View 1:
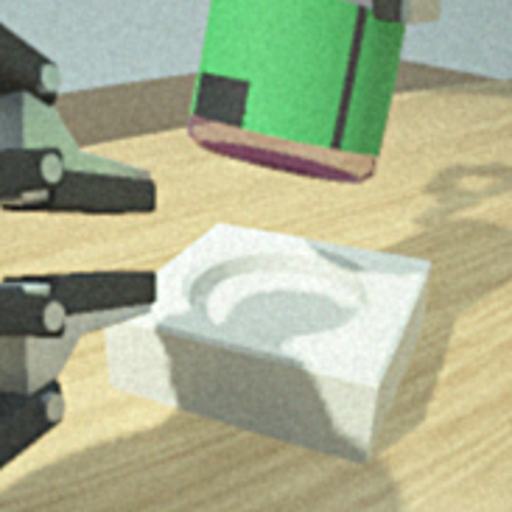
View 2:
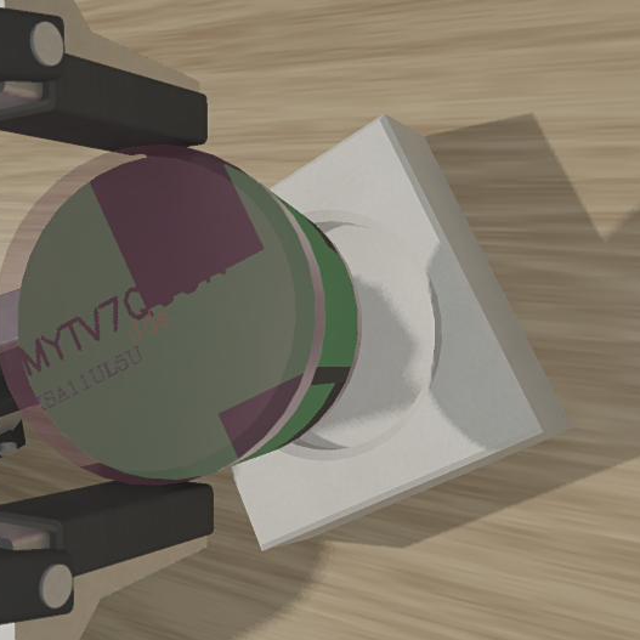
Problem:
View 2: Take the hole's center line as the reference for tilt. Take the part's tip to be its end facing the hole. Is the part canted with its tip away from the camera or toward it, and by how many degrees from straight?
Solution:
Tip away from the camera, 16°
